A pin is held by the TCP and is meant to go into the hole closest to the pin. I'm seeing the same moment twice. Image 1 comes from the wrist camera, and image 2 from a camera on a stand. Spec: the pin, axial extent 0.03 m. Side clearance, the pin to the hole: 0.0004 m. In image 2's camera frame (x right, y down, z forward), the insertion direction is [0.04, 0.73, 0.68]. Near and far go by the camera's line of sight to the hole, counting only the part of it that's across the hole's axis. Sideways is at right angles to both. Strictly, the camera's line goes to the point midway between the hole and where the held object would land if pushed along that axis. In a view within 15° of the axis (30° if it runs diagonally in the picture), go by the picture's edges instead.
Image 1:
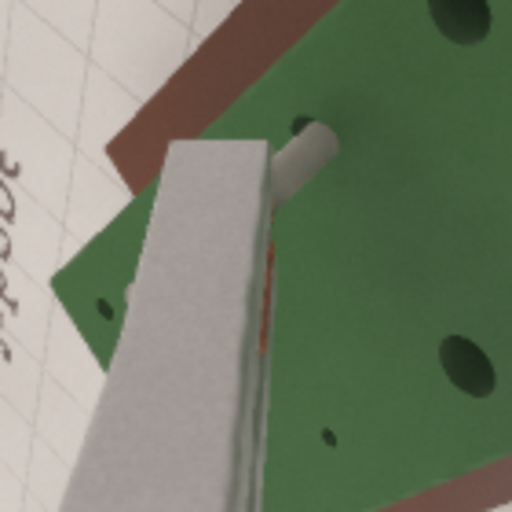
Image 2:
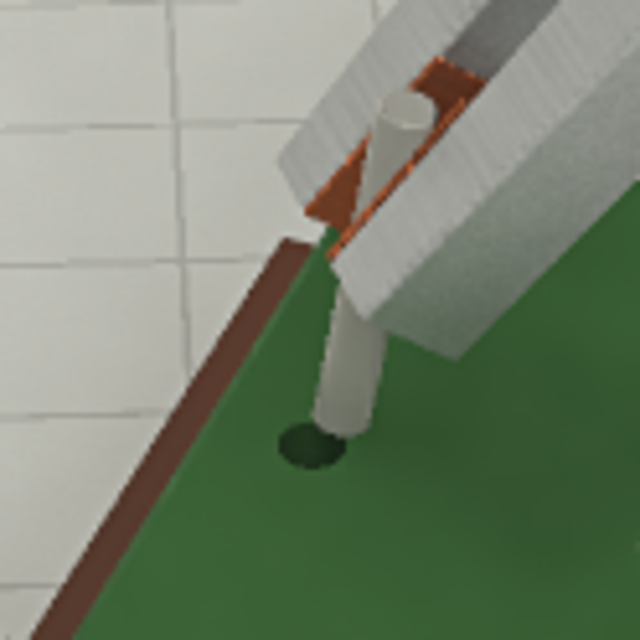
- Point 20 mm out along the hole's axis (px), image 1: [177, 223]
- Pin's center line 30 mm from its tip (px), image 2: [408, 107]
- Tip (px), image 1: [323, 138]
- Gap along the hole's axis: 1 mm
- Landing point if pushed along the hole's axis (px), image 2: [340, 426]
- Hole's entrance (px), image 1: [308, 137]
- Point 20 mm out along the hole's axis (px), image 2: [317, 241]
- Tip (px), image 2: [340, 419]
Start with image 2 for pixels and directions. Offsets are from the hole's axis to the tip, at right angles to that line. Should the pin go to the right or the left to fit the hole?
It should go to the left.
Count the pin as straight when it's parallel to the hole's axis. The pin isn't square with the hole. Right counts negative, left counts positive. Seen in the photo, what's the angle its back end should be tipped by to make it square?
7°
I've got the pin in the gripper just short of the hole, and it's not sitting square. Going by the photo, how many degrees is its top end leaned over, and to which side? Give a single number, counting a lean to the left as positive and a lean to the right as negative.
-7°
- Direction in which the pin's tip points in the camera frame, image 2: [-0.09, 0.72, 0.69]
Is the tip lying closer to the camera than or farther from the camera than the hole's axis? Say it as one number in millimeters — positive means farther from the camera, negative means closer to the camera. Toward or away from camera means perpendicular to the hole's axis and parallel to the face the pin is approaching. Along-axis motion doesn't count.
2
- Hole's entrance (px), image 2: [312, 445]
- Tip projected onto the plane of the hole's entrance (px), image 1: [327, 135]
